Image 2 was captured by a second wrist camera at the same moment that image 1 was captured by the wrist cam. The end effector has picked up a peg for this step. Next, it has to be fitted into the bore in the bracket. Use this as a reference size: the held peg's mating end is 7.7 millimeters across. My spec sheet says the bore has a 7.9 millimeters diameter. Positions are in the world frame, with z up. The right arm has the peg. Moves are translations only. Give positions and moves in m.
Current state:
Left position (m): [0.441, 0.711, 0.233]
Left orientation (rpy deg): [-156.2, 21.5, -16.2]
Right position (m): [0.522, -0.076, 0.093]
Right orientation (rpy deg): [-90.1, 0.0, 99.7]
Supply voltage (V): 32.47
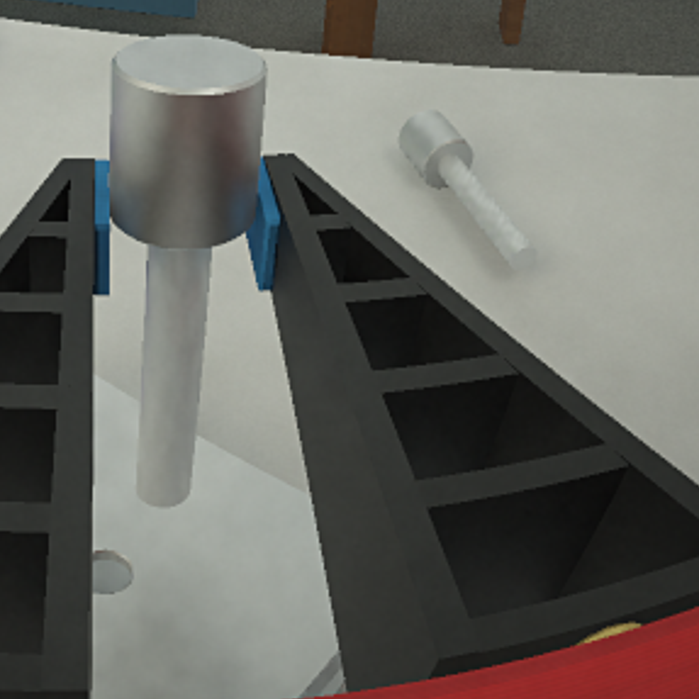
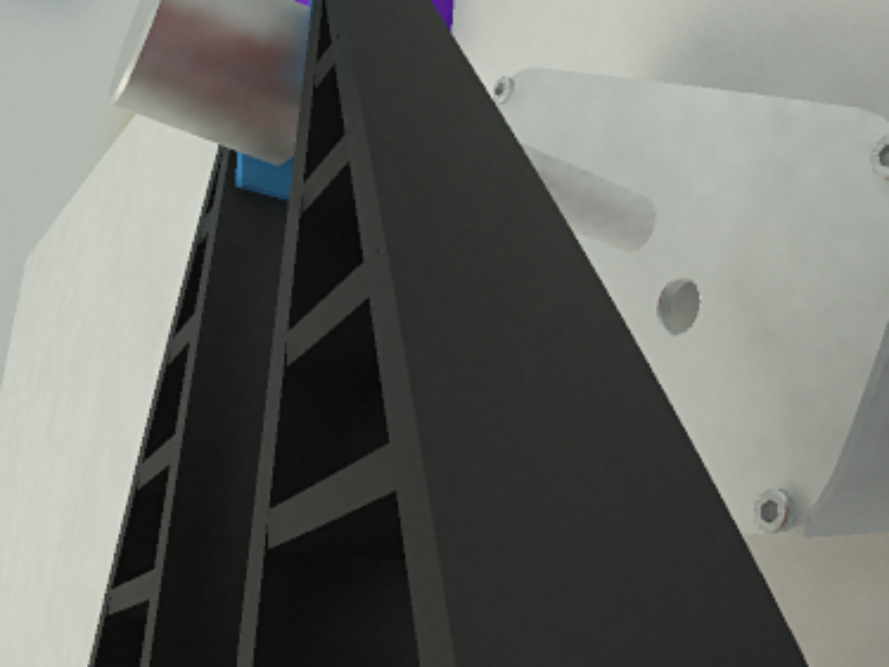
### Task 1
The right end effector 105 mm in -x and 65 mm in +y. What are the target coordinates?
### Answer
[0.417, -0.011, 0.093]
